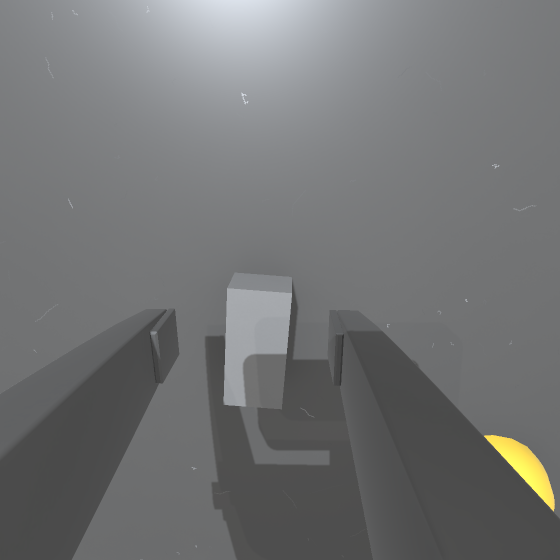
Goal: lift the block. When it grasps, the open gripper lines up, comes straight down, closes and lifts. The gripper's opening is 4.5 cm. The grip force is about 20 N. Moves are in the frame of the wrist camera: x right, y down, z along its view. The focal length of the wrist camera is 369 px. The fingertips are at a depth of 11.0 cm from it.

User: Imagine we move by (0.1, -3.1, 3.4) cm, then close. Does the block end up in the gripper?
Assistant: No

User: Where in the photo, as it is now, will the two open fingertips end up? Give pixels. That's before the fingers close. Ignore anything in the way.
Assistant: (203, 240) and (318, 240)

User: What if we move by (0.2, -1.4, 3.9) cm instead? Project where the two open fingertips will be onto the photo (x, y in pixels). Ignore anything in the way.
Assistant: (210, 283) and (321, 284)

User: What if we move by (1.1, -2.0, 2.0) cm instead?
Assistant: (223, 267) and (350, 268)

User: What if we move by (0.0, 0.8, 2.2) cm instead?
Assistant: (194, 344) and (320, 345)

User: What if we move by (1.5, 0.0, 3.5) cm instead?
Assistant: (240, 319) and (354, 320)

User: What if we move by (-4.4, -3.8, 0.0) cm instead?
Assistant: (30, 205) and (180, 205)

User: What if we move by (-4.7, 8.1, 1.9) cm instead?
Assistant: (59, 555) and (187, 557)

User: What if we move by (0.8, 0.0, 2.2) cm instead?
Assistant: (216, 322) and (341, 323)
